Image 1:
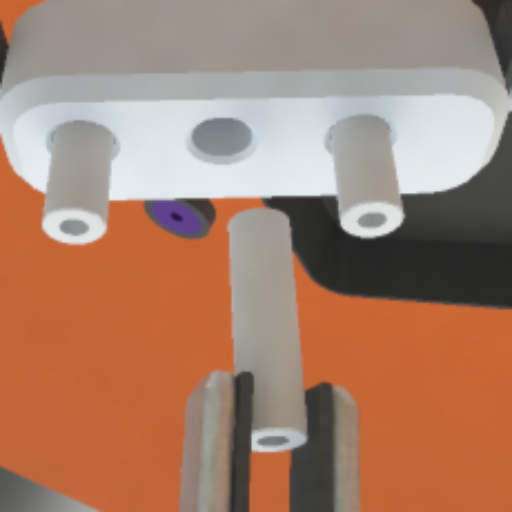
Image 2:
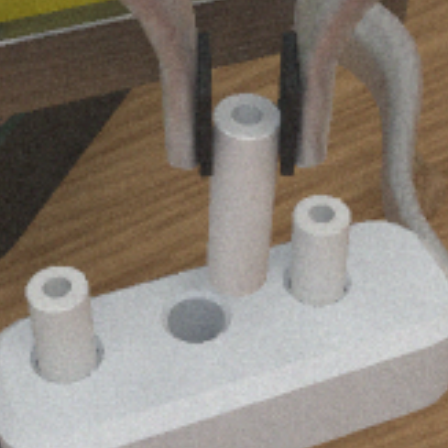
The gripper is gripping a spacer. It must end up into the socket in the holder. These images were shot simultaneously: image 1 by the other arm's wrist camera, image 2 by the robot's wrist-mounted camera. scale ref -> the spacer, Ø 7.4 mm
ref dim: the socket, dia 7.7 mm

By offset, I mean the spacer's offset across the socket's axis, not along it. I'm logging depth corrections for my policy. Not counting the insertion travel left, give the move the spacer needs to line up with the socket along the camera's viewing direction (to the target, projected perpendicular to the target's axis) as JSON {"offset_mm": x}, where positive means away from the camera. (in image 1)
{"offset_mm": -4}
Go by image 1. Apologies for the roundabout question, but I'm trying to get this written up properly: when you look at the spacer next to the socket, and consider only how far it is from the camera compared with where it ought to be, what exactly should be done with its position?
Move it closer to the camera
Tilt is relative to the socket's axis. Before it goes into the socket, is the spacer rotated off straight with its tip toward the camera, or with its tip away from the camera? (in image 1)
It's rotated with its tip toward the camera.
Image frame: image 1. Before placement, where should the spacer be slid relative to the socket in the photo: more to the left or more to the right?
It should be slid more to the left.
